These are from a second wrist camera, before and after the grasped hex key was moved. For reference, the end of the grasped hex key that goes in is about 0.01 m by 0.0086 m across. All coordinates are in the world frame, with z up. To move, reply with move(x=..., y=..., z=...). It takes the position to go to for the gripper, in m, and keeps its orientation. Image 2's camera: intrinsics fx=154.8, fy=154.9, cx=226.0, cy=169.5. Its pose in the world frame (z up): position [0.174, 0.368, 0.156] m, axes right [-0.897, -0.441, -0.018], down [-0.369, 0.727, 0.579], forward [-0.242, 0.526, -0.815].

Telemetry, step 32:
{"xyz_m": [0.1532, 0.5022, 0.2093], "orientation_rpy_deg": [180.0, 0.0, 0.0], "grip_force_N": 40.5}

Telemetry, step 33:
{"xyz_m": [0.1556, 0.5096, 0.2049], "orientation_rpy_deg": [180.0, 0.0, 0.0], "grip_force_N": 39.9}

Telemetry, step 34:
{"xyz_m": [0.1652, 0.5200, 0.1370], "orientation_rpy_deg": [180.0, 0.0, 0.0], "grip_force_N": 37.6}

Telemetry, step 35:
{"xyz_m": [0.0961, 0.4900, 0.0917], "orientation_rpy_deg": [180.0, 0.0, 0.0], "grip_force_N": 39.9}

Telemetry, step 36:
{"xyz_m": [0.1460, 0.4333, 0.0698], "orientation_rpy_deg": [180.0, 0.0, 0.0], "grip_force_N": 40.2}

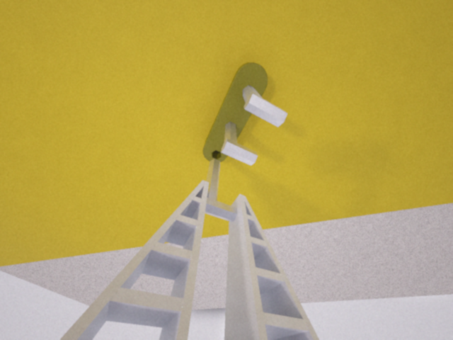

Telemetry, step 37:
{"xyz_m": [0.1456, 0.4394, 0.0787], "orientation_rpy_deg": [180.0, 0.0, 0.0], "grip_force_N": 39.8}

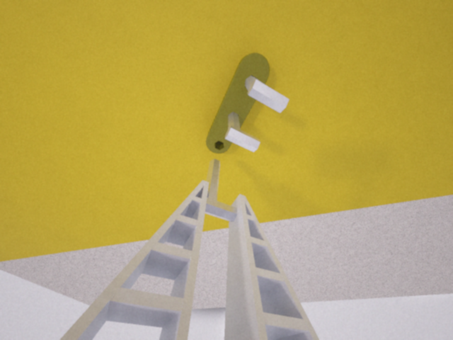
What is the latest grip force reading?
39.8 N
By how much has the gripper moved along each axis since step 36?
[-0.0004, 0.0061, 0.0089]
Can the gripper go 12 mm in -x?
move(x=0.1336, y=0.4394, z=0.0787)
